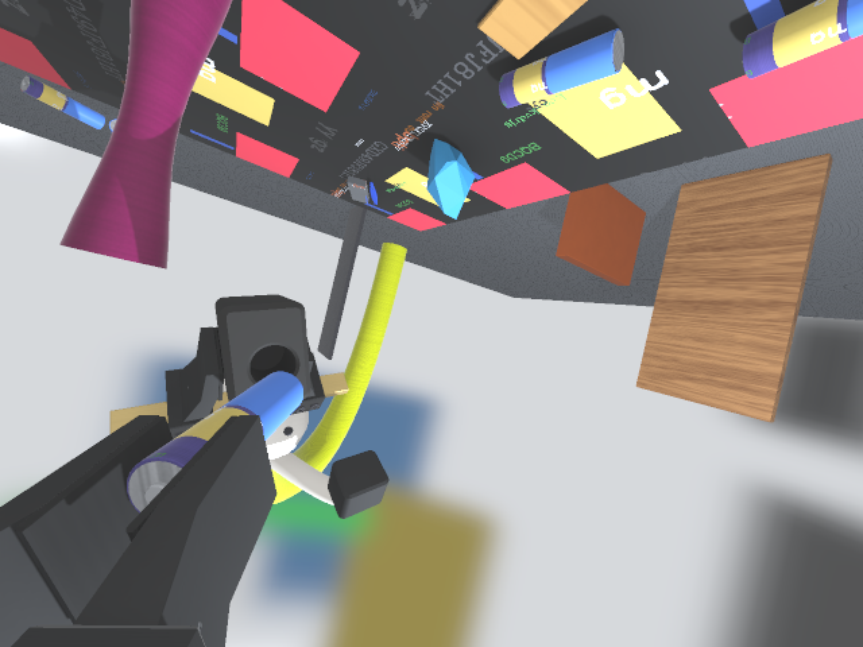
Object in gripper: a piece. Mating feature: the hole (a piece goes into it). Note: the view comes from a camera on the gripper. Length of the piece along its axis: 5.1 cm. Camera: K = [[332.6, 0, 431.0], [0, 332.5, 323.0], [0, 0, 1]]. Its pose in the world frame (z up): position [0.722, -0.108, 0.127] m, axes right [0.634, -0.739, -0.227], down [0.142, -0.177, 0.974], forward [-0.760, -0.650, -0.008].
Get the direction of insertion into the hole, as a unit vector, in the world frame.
[-1.00, -0.09, -0.02]

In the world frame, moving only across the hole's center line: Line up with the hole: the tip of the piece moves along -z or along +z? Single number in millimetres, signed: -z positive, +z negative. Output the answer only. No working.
4.4

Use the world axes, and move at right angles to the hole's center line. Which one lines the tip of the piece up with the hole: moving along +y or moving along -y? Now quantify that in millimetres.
+y, 1.0 mm

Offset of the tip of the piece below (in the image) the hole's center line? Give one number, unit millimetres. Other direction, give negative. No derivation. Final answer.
4.5

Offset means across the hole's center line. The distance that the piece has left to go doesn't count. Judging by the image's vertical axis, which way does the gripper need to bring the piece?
Up

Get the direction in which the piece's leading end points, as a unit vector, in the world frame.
[-0.77, -0.62, -0.18]

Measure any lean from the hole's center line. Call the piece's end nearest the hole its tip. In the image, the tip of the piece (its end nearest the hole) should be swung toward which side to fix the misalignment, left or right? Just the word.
left

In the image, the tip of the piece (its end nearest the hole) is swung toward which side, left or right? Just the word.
right
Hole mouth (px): (274, 366)
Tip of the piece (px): (282, 391)
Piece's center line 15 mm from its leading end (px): (259, 411)
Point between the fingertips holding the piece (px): (211, 456)
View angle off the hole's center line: 18°
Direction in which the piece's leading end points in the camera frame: [0.01, -0.18, 0.98]
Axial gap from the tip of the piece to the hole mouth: 15.8 mm
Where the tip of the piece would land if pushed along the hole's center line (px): (274, 378)
